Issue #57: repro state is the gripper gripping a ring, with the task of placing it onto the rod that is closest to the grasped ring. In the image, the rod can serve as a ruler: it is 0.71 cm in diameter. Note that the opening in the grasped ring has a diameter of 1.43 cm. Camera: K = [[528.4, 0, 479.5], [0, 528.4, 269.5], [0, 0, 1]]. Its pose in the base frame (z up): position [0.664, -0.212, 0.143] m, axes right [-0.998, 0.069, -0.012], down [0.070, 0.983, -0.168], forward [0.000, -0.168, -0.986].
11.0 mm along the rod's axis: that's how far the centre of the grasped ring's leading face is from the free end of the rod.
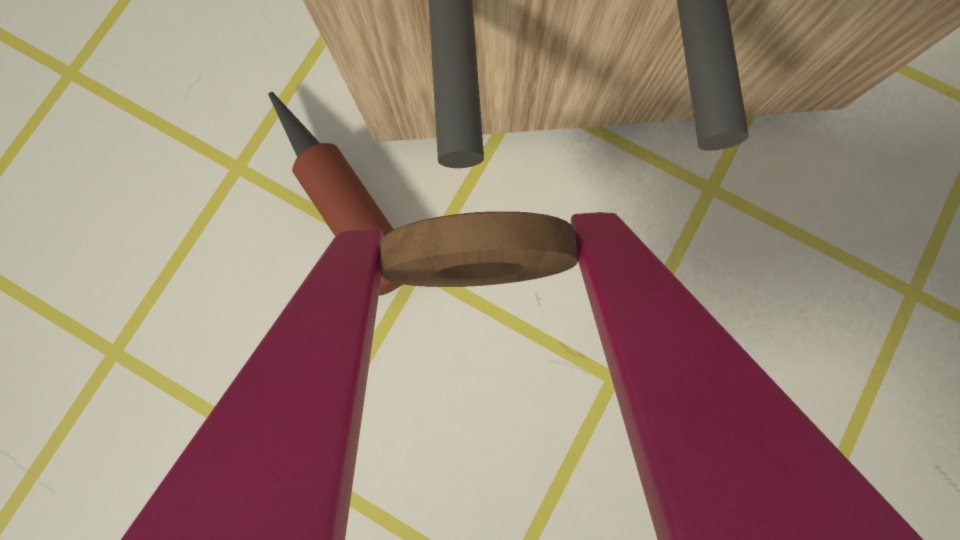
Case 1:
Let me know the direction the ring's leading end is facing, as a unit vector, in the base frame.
[0.00, -1.00, -0.01]
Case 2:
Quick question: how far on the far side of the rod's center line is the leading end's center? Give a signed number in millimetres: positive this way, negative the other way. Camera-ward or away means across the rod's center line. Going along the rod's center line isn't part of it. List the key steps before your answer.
Leading end at (477, 239), rod at (461, 159)
Gap along the axis ≈ 11.0 mm
Pushed straight on, it lands at (473, 174)
Its miss has a component of 15.7 px away from the camera
Scale that way ≈ 2.25 px/mm
Offset = 15.7 / 2.25 = 7.0 mm
=> 7.0
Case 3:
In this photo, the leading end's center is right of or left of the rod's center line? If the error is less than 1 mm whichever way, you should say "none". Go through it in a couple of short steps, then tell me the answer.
Leading end at (477, 239), rod at (461, 159)
Gap along the axis ≈ 11.0 mm
Pushed straight on, it lands at (473, 174)
Its miss has a component of 11.2 px right
Scale that way ≈ 6.26 px/mm
Offset = 11.2 / 6.26 = 1.8 mm
=> Right
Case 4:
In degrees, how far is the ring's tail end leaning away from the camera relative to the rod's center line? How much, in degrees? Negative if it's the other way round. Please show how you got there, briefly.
If it were straight, the ring would be seen about 77° from end-on
It's seen about 76° from end-on
Its tail end leans 77 - 76 = 1° towards the camera, so its leading end points away from the camera
=> -1
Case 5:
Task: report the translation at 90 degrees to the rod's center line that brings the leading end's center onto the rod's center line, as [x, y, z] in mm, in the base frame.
[1.7, 0.0, 7.0]
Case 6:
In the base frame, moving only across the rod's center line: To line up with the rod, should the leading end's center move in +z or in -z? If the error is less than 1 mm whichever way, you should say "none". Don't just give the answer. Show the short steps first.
Move right ≈ -1.8 mm, along [-1.00, 0.00, -0.01]
Move away from the camera ≈ -7.0 mm, along [0.01, 0.00, -1.00]
z: -1.8 × -0.01 + -7.0 × -1.0 = 7.0 mm
=> +z
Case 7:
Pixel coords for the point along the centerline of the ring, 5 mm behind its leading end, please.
(479, 269)
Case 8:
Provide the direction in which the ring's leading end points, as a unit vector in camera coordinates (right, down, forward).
[-0.07, -0.98, 0.18]
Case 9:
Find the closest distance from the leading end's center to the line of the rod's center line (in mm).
7.2
